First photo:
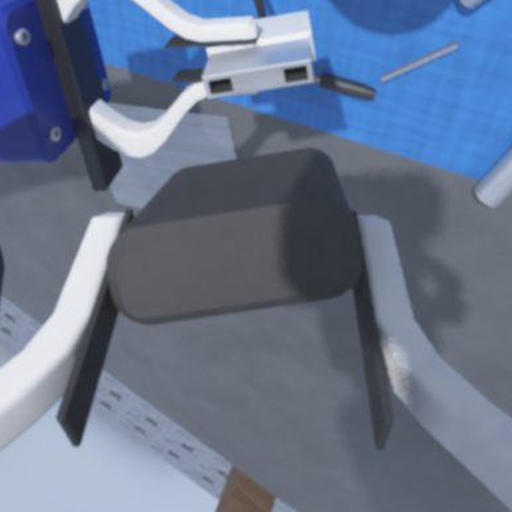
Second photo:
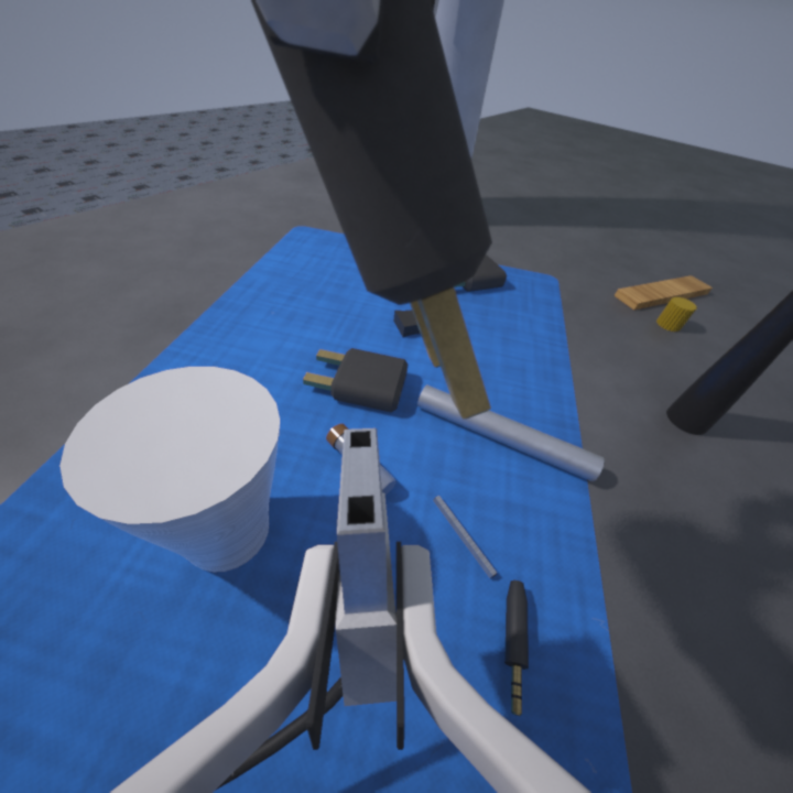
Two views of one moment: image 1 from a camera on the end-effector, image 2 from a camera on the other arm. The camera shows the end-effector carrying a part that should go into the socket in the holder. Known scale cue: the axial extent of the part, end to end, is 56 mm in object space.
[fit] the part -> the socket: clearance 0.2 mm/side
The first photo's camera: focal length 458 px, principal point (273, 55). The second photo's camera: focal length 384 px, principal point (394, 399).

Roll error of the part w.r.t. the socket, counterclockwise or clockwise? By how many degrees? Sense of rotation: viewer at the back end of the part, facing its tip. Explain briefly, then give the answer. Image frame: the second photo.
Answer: Across its tip, its midline runs from (443, 384) to (466, 375)
Matched to the socket, that would run from (443, 384) to (466, 375)
So it's rolled about 0°
=> 0°
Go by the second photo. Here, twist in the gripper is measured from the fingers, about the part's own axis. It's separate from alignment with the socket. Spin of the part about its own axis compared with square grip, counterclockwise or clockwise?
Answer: counterclockwise
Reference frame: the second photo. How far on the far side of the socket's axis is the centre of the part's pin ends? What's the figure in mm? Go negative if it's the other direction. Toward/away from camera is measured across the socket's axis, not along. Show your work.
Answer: The second photo: tip at (454, 380), socket at (360, 469)
The first photo: tip at (258, 166), socket at (258, 80)
Let g be the gap along the axis, d the offset away from the second photo's camera, and s the offset to the right in the second photo
s ≈ 16.4 mm
In the second photo it looks 13.4 mm out along the axis: 0.81 g + 0.57 d - 0.08 s = 13.4
In the first photo it looks 2.7 mm across the axis (right is positive): 0.98 d + 0.19 s = 2.7
Solving: g = 18.5 mm, d = -0.4 mm
=> -0.4
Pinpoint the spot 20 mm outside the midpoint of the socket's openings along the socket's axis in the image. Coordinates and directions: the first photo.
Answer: (254, 114)
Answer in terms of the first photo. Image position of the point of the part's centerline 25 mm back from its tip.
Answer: (249, 198)
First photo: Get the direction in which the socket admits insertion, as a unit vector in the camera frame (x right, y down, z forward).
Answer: [0.02, -0.37, 0.93]
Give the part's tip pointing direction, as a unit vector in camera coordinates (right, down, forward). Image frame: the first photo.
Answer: [0.04, -0.03, 1.00]
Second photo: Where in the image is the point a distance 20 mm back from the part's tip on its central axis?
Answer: (413, 260)
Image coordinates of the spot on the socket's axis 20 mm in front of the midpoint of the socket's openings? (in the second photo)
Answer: (355, 369)
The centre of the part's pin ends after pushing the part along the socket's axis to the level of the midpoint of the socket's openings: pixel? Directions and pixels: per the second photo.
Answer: (448, 471)
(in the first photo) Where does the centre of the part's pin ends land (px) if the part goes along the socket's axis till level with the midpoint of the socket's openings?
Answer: (261, 129)
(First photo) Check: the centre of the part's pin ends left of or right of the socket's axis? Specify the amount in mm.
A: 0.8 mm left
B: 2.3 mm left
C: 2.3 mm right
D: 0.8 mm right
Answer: C
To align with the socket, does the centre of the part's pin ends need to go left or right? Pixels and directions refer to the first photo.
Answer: left
